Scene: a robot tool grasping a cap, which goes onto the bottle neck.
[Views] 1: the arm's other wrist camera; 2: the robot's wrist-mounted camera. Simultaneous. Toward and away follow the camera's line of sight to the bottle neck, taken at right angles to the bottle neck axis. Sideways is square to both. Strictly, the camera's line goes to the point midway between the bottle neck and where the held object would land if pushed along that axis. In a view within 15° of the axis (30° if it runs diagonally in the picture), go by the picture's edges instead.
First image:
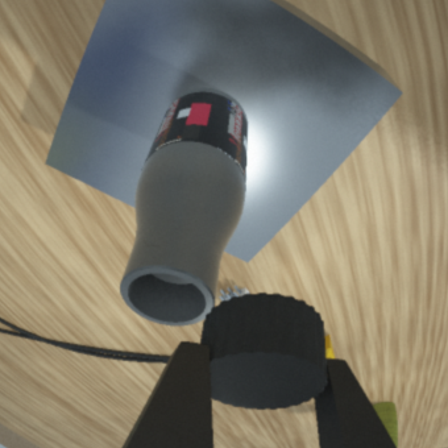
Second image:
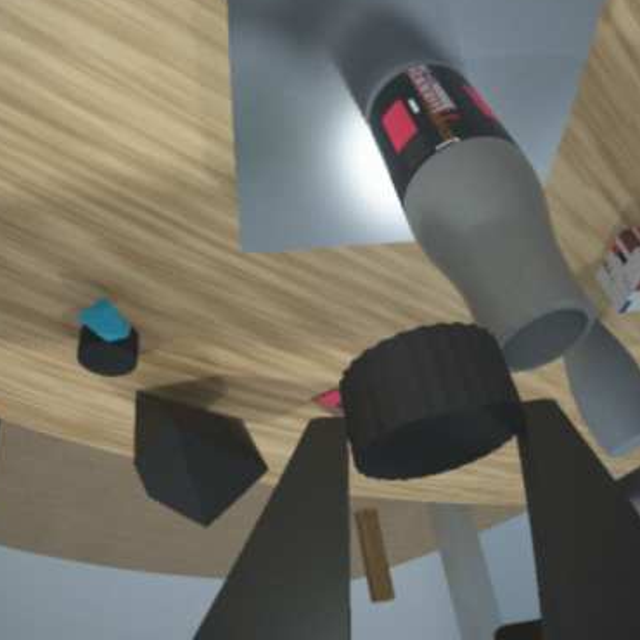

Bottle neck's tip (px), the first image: (166, 299)
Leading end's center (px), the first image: (263, 330)
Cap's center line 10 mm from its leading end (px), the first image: (261, 366)
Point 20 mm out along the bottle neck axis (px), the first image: (148, 375)
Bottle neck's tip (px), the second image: (544, 340)
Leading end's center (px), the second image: (420, 372)
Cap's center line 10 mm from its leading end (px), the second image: (434, 421)
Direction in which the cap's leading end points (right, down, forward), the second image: [-0.14, -0.67, 0.73]
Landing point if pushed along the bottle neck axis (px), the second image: (419, 371)
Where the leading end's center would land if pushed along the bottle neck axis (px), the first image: (263, 329)
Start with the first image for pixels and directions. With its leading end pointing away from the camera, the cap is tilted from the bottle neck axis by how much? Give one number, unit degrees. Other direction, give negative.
0.0
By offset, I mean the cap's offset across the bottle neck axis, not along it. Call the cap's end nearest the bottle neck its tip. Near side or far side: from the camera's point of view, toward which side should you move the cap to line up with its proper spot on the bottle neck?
Near side
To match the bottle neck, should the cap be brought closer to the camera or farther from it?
Closer
